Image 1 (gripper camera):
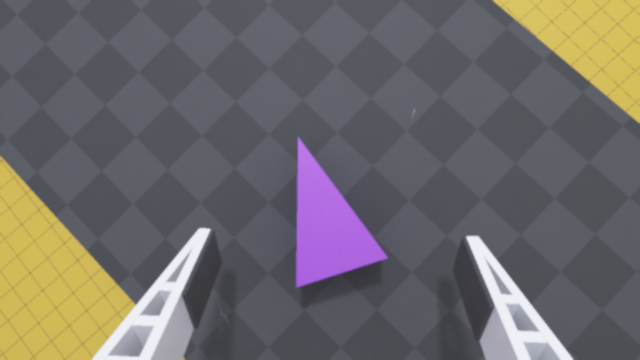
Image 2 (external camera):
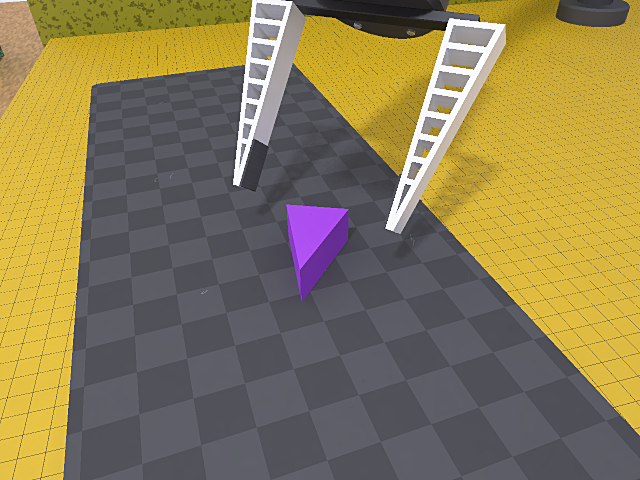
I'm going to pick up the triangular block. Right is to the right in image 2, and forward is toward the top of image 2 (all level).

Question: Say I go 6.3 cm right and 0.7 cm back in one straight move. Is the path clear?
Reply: Yes
